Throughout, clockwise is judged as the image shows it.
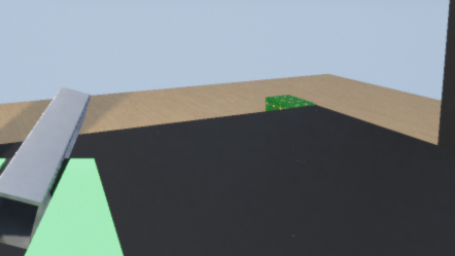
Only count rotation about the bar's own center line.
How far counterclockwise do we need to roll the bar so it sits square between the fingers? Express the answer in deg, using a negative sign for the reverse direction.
+16
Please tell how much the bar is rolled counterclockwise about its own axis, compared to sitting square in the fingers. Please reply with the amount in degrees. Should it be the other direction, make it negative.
-16
